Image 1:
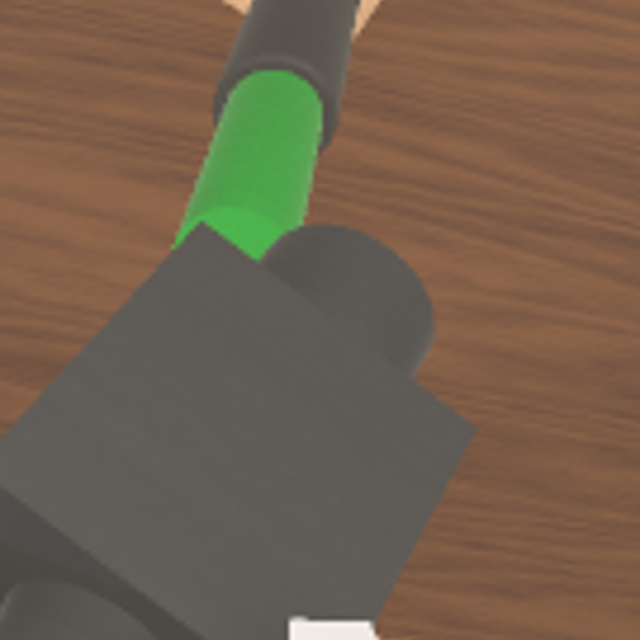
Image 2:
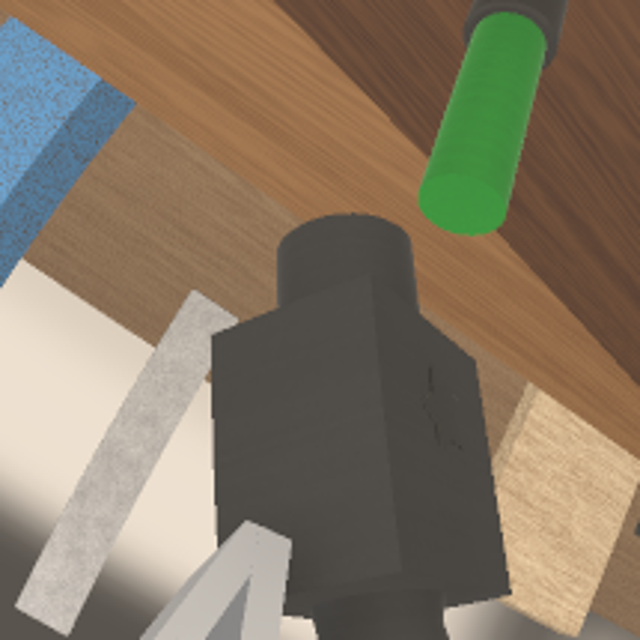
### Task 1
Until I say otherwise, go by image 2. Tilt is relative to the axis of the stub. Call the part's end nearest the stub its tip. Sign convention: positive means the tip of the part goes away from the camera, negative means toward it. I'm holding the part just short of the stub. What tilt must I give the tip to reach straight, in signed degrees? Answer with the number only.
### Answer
2

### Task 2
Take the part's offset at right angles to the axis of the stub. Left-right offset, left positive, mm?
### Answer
11 mm

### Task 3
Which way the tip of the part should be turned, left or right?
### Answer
It should be turned to the right.
